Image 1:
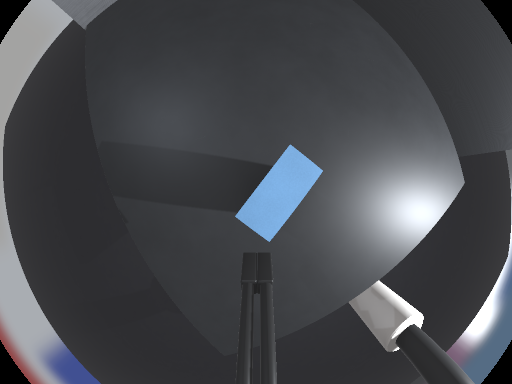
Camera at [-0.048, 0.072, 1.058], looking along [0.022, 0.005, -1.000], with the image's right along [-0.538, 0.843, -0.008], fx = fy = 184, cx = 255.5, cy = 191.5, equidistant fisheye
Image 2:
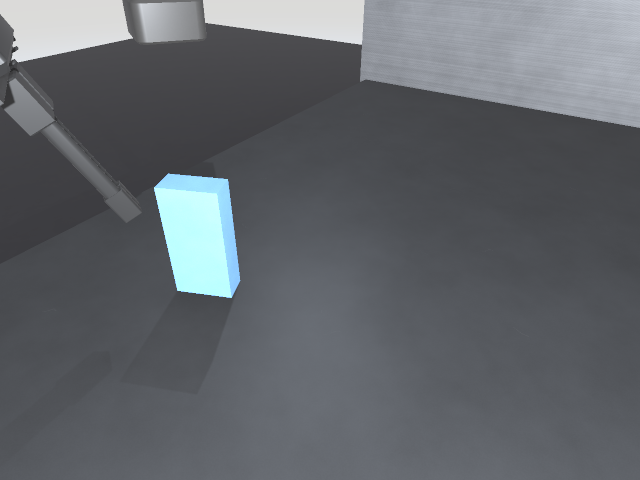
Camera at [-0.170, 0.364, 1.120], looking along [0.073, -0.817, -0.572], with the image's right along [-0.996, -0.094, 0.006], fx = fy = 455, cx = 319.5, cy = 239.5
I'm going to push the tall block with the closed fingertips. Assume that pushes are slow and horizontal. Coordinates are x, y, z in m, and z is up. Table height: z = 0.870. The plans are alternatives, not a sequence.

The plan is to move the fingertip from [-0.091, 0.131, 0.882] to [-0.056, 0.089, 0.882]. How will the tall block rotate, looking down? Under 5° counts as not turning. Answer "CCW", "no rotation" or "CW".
CCW

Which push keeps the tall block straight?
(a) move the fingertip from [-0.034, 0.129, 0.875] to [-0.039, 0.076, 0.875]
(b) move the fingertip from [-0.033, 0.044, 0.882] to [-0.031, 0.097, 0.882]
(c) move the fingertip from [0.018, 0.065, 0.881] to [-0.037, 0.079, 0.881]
(c)

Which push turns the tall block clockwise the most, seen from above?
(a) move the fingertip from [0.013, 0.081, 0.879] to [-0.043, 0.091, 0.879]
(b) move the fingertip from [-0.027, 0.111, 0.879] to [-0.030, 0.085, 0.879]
(b)
